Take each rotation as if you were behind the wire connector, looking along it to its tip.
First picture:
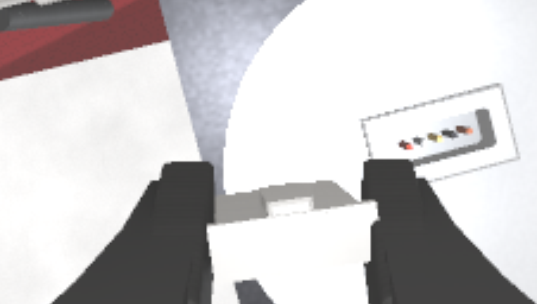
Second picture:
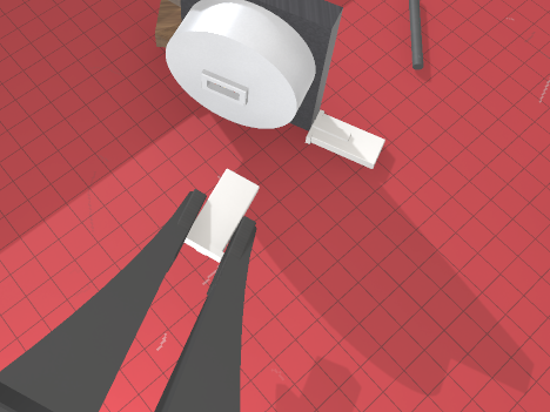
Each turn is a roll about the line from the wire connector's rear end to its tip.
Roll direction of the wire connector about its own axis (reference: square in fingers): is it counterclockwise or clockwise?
counterclockwise
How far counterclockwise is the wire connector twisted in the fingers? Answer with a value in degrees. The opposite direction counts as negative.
7
